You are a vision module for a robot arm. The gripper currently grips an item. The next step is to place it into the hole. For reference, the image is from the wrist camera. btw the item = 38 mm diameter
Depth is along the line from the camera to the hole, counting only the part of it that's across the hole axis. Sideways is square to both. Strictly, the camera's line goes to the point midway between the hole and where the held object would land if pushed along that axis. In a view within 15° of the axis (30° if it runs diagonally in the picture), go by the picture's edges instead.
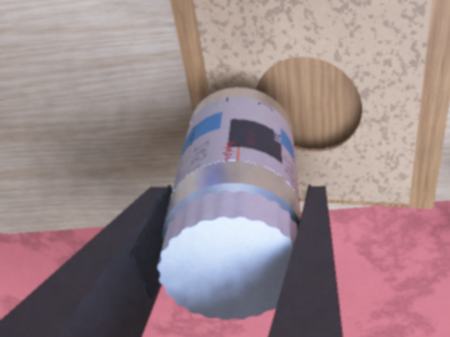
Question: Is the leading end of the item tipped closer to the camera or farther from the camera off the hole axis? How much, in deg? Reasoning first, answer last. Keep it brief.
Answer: If it were straight, the item would be seen about 36° from end-on
It's seen about 27° from end-on
Its rear end leans 36 - 27 = 9° closer to the camera, so its leading end points farther from the camera
So: farther, 9°

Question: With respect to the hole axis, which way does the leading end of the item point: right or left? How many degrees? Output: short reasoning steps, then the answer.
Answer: Leading end at (242, 131)
50 mm back along its center line: (237, 204)
If it were straight, that would be at (205, 216)
The difference has a component of 27.1 px right
At about 3.34 px/mm, that's 27.1 / 3.34 = 8.1 mm
Its rear end leans asin(8.1 / 50) = 9° that way, so its leading end points left
So: left, 9°

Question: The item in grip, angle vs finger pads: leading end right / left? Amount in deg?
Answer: left, 12°

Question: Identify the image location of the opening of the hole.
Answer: (308, 107)

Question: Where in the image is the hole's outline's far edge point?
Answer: (292, 147)

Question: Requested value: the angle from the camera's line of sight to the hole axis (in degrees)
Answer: 31°

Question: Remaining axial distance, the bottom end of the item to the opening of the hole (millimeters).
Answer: 19.4 mm

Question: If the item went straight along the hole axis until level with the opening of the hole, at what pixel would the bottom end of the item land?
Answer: (253, 107)
